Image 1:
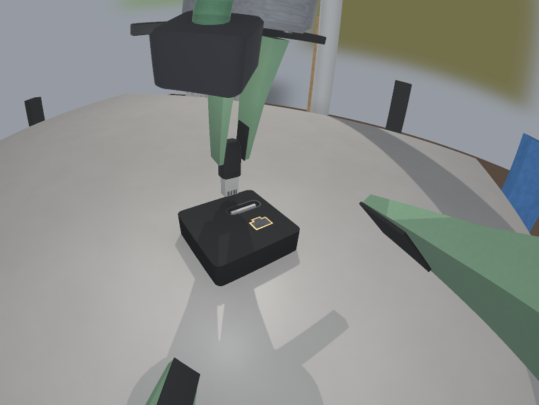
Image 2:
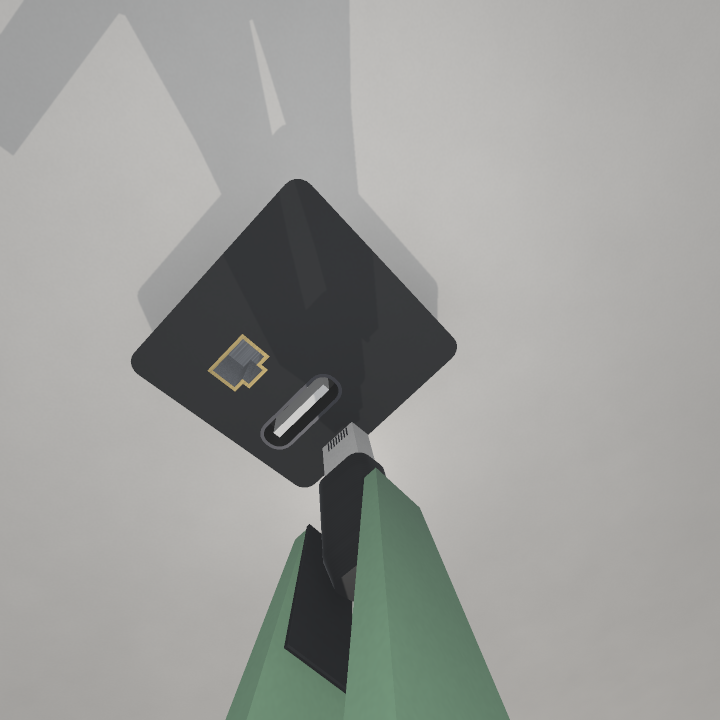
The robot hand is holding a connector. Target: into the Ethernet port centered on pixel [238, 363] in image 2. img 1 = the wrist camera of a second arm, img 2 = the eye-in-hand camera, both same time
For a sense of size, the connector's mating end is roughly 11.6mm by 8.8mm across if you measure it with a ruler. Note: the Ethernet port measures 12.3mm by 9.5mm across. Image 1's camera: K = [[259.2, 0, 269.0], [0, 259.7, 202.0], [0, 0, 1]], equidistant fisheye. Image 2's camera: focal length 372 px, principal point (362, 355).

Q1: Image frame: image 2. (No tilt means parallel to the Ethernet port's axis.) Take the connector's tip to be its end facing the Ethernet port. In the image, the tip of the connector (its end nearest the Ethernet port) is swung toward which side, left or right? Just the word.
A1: left

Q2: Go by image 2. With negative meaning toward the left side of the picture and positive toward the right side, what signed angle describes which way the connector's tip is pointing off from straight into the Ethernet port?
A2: -1.6°

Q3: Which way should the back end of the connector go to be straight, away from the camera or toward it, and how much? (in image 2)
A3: Toward the camera, 3.4 degrees.

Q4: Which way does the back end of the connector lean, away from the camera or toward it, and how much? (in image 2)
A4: Away from the camera, 3.4 degrees.

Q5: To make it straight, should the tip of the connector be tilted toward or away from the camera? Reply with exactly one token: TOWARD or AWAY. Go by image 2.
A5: AWAY

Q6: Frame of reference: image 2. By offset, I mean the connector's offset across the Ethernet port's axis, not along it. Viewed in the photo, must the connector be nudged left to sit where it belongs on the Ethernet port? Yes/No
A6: Yes

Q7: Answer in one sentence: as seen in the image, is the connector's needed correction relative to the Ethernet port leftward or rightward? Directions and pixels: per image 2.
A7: Its needed correction is leftward.

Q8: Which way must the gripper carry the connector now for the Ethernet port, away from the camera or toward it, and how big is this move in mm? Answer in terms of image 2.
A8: Toward the camera, 18 mm.

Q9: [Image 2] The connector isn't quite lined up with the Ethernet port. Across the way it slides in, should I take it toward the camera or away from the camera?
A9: toward

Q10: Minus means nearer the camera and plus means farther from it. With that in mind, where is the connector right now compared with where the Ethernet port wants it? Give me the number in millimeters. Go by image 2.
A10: +18 mm
